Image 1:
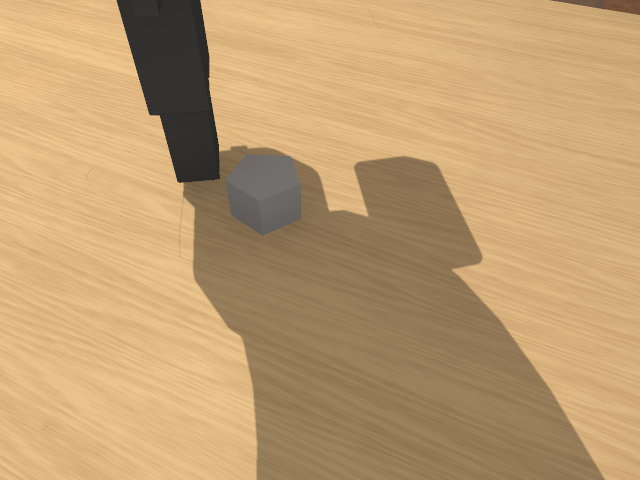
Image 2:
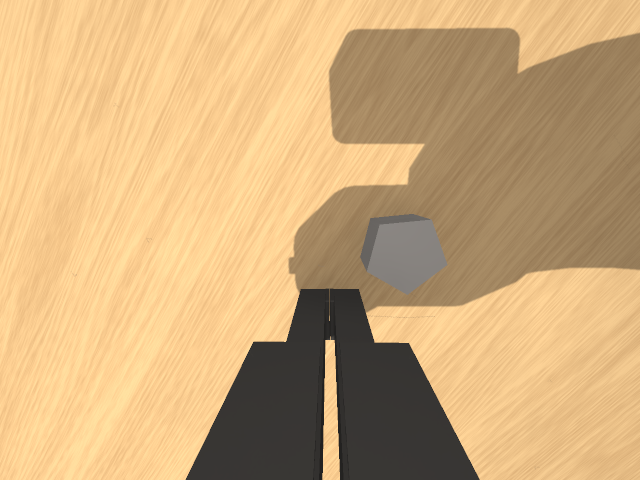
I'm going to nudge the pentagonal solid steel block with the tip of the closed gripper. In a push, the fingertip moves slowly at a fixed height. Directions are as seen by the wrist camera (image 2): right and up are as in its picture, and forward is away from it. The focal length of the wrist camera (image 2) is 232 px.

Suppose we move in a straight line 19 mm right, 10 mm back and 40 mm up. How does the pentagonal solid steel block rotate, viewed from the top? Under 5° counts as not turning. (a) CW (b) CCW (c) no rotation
a

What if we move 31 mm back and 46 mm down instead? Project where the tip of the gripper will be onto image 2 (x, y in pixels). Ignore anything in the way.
(332, 433)

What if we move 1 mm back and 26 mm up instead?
(329, 261)

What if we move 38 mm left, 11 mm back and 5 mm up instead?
(258, 301)

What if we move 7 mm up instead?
(329, 294)
